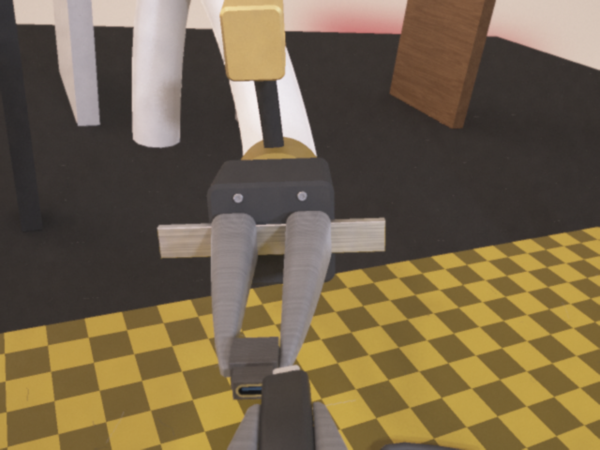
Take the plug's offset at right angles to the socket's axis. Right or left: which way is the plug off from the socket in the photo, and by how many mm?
Right, 9.9 mm
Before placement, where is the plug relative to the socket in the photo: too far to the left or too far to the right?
It's too far to the right.
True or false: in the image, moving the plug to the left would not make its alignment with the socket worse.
True
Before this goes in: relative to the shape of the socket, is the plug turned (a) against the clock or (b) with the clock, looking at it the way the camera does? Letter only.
a
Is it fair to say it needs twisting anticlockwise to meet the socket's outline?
No
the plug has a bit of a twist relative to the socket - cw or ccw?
ccw
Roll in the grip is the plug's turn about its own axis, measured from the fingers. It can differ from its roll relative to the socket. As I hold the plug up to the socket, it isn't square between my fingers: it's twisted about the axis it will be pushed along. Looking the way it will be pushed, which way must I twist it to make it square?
Clockwise
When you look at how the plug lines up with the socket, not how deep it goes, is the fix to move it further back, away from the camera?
Yes
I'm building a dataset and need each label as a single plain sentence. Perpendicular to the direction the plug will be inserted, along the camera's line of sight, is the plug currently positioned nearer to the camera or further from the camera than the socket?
It is positioned nearer to the camera.
